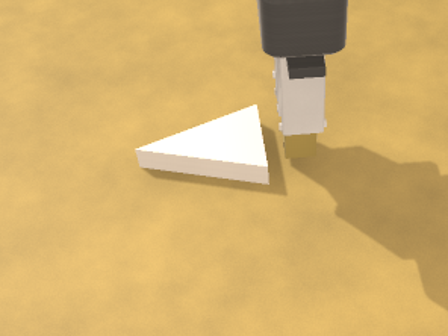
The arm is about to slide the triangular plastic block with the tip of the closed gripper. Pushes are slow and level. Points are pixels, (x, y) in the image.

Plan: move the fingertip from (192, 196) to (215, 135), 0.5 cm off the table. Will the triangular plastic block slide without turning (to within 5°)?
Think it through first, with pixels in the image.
In the image, it goes mostly up.
The center of mass is at (221, 148).
The push's line passes left of the center of mass.
Pushing up, left of the center of mass, turns it clockwise.
Answer: No.
